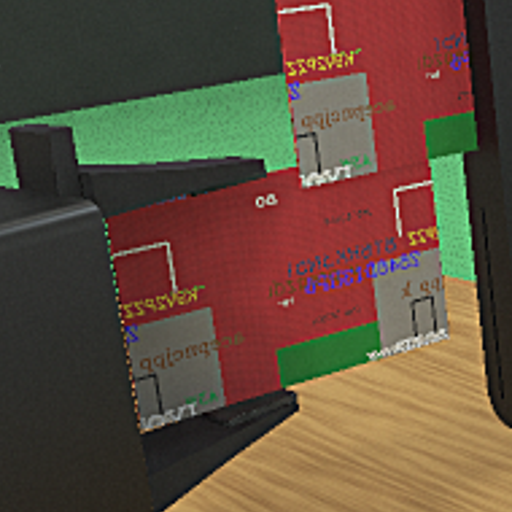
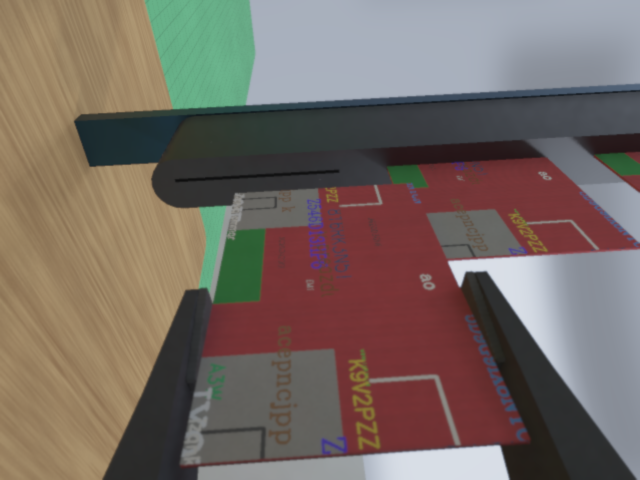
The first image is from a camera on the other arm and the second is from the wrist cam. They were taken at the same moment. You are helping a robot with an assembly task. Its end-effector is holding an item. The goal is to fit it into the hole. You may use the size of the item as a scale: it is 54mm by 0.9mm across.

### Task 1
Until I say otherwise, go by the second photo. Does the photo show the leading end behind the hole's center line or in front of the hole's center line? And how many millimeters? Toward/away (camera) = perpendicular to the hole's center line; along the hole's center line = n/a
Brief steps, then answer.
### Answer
The second photo: leading end at (323, 189), hole at (257, 175)
The first photo: leading end at (438, 239), hole at (492, 304)
Let g be the gap along the axis, d the offset away from the second photo's camera, and s the offset to the right in the second photo
s ≈ 21.0 mm
In the second photo it looks 1.1 mm out along the axis: 0.45 g + 0.88 d - 0.13 s = 1.1
In the first photo it looks 8.9 mm out along the axis: 0.86 g - 0.47 d - 0.21 s = 8.9
Solving: g = 14.0 mm, d = -2.8 mm
So: In front, 2.8 mm
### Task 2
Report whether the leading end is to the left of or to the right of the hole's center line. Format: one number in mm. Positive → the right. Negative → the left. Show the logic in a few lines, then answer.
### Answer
Leading end at (323, 189), hole at (257, 175)
Gap along the axis ≈ 14.0 mm
Pushed straight in, it lands at (321, 169)
Its miss has a component of 63.8 px to the right
Scale that way ≈ 3.03 px/mm
Offset = 63.8 / 3.03 = 21.1 mm
So: 21.1
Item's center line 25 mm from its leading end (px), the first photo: (354, 261)
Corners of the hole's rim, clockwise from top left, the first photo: (481, 210), (484, 211), (503, 396), (500, 394)
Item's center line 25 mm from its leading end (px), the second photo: (329, 234)
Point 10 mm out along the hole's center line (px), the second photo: (255, 190)
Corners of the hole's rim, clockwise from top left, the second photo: (177, 178), (336, 169), (336, 173), (178, 182)
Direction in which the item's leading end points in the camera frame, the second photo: [-0.05, -0.56, 0.82]
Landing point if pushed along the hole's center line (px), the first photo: (482, 228)
